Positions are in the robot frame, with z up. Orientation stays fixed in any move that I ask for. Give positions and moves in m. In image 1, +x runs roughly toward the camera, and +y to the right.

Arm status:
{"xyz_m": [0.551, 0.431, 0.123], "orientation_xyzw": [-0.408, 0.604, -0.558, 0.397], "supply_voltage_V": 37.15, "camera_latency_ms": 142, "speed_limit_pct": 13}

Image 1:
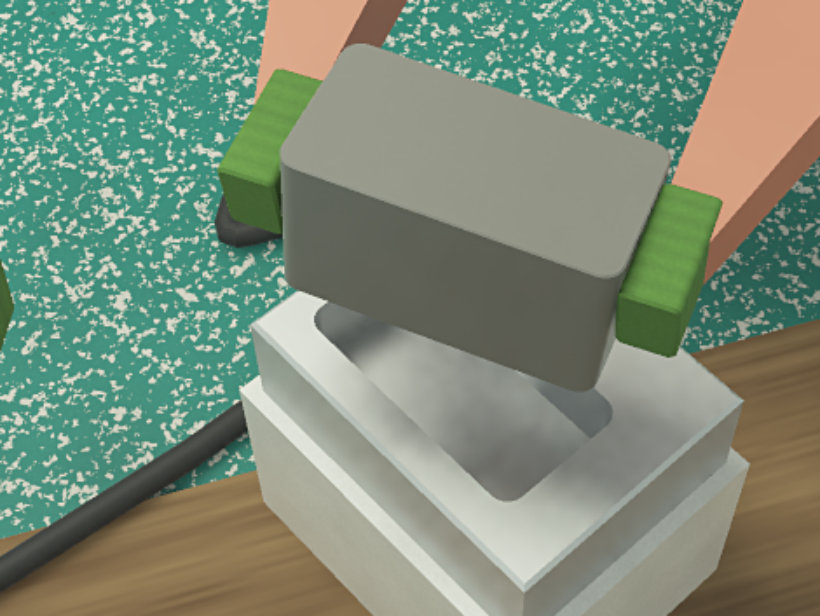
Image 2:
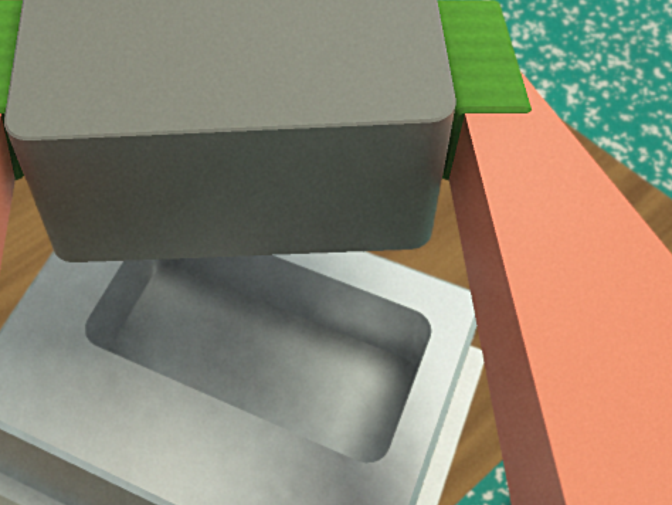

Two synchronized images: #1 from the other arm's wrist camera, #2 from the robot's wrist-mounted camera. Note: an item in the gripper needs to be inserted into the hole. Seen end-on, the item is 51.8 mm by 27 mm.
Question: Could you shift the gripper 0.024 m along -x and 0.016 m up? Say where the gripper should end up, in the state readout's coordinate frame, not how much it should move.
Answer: [0.527, 0.431, 0.139]
